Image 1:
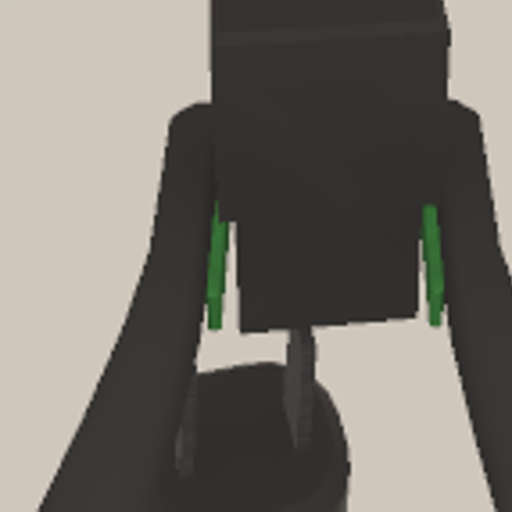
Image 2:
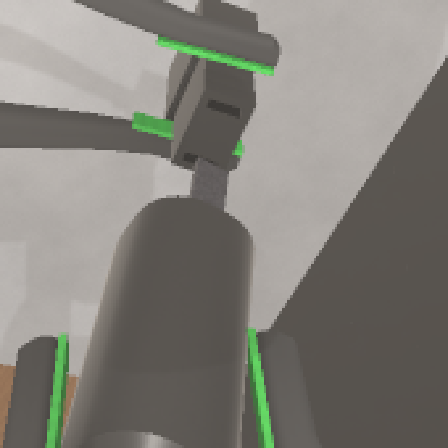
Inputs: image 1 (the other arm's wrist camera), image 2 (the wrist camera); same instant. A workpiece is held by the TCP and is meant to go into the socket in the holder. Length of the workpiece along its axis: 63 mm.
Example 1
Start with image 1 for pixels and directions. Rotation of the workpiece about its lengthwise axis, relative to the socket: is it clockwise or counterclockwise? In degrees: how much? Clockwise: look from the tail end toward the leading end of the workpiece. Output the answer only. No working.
Clockwise, 9°
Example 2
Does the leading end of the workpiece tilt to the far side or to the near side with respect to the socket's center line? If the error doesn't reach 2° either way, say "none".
Far side
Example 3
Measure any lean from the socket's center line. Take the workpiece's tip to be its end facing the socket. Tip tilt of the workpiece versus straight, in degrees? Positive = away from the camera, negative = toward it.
+5°
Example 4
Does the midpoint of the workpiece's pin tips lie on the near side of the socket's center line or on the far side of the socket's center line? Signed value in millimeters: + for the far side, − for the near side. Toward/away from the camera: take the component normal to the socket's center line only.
-1
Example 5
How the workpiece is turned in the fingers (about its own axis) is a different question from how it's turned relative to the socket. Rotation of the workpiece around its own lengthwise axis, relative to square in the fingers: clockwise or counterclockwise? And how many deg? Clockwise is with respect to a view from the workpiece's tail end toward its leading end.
Clockwise, 30°
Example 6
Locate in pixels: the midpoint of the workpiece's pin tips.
(245, 331)
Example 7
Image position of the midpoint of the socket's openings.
(325, 281)
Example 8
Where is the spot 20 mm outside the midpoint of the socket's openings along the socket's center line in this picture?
(324, 407)
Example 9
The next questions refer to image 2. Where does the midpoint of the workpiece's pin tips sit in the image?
(194, 188)
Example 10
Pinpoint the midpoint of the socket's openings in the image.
(212, 135)
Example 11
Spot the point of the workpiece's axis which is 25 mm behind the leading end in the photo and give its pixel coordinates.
(177, 286)
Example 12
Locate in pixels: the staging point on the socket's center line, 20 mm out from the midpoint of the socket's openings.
(213, 201)
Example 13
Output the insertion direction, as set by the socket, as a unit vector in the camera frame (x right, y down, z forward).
[0.05, -0.44, 0.90]
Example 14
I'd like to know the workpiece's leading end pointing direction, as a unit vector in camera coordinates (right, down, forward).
[0.15, -0.47, 0.87]
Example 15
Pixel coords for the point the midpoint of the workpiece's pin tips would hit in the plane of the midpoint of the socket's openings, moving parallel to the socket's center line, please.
(195, 169)
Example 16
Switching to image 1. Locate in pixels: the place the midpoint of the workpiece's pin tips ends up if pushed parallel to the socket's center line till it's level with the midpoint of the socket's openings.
(243, 291)
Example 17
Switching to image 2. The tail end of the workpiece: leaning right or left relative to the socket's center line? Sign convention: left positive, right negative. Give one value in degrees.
6
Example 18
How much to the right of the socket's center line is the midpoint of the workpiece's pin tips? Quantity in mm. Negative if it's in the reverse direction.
-3
